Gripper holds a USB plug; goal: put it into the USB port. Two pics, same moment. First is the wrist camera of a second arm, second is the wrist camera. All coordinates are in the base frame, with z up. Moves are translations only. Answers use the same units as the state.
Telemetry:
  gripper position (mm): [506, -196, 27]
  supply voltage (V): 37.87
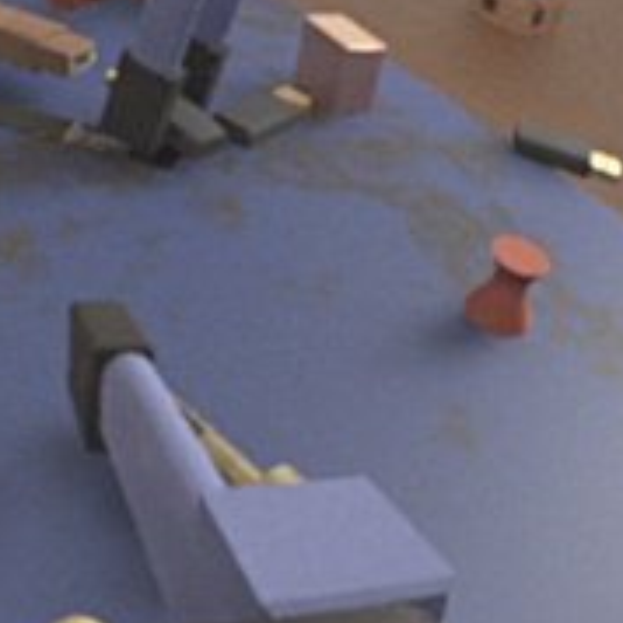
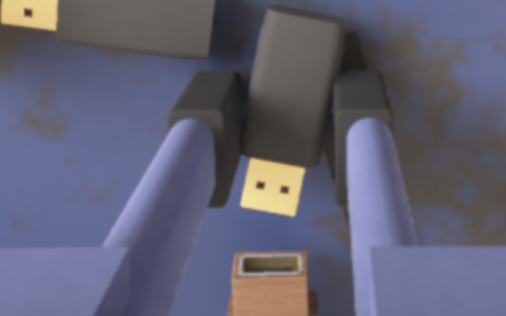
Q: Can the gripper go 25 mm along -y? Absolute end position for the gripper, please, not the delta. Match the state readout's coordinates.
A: [506, -221, 27]

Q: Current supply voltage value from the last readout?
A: 37.87 V
